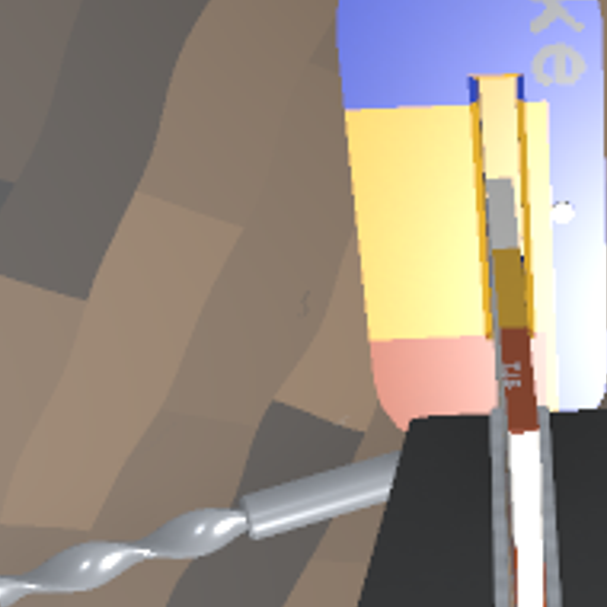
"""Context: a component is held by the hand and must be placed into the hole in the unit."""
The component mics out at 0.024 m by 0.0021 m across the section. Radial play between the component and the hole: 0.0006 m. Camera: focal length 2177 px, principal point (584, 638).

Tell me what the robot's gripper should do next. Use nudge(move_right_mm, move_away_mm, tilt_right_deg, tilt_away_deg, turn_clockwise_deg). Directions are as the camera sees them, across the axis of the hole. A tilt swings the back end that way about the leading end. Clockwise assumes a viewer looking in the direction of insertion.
nudge(0.2, 0.1, -2, -1, 0)
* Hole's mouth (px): (503, 213)
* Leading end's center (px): (504, 303)
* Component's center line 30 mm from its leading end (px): (527, 544)
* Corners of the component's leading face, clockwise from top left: (485, 177), (512, 175), (522, 418), (497, 419)
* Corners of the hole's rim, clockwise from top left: (476, 83), (515, 81), (527, 332), (492, 334)
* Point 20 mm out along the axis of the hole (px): (508, 346)
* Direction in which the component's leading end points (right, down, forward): [-0.08, -0.69, 0.72]
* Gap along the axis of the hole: 14 mm
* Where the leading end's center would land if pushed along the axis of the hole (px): (501, 212)
